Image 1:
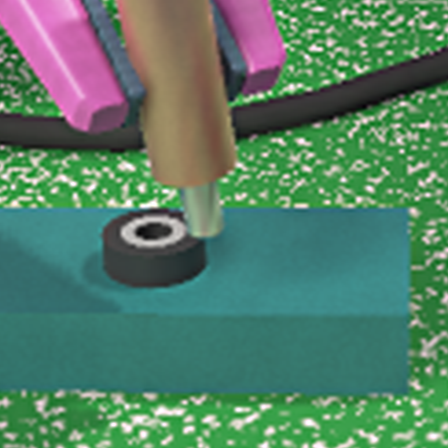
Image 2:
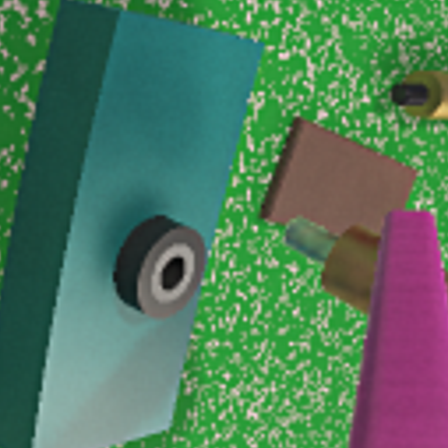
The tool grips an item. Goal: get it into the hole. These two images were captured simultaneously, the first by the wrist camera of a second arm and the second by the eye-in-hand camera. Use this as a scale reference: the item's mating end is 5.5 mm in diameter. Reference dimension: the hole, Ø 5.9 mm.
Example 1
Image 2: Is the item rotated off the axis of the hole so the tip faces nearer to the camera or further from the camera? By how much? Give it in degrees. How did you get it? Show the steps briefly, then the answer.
Tip at (290, 229)
10 mm back along its center line: (338, 255)
If it were straight, that would be at (339, 249)
The difference has a component of 2.8 px further from the camera
At about 3.0 px/mm, that's 2.8 / 3.0 = 0.9 mm
Its back end leans asin(0.9 / 10) = 5° that way, so its tip points nearer to the camera
=> nearer, 5°
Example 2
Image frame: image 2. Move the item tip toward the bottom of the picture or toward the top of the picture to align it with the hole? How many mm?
down, 14.3 mm
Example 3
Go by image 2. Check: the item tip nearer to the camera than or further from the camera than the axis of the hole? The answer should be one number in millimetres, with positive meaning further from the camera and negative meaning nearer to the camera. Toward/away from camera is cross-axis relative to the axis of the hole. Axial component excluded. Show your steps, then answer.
Image 2: tip at (290, 229), hole at (172, 273)
Image 1: tip at (206, 232), hole at (153, 231)
Let g be the gap along the axis, d the offset away from image 2's camera, and s the offset downward in image 2
s ≈ -14.3 mm
In image 2 it looks 14.3 mm out along the axis: 0.79 g + 0.61 d + 0.04 s = 14.3
In image 1 it looks -0.5 mm out along the axis: 0.89 g - 0.42 d + 0.19 s = -0.5
Solving: g = 8.7 mm, d = 13.1 mm
=> 13.1
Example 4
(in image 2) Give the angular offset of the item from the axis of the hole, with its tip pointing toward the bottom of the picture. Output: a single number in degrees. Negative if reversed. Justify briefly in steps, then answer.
Tip at (290, 229)
10 mm back along its center line: (338, 255)
If it were straight, that would be at (339, 249)
The difference has a component of 5.8 px toward the bottom of the picture
At about 6.2 px/mm, that's 5.8 / 6.2 = 0.9 mm
Its back end leans asin(0.9 / 10) = 5° that way, so its tip points toward the top of the picture
=> -5
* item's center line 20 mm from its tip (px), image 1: (183, 108)
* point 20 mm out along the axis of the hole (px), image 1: (146, 111)
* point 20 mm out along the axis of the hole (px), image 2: (269, 320)
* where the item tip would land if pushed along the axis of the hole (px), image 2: (250, 212)
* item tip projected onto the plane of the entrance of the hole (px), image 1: (209, 285)
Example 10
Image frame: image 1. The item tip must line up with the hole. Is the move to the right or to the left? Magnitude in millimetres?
left, 7.8 mm
